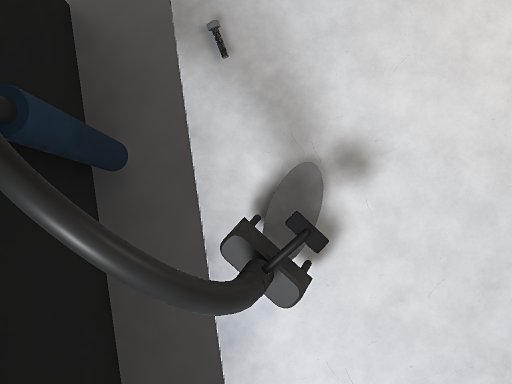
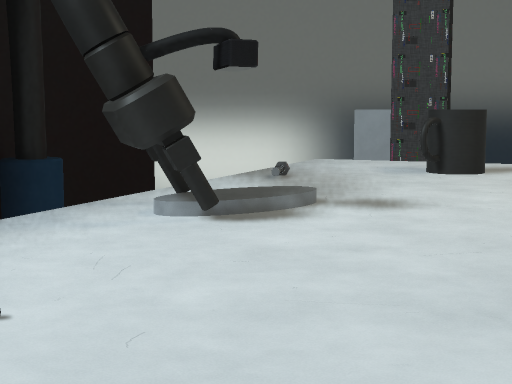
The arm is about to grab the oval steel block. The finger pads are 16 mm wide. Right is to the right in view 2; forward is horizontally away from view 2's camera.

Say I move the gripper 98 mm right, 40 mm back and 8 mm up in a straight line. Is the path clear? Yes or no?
No
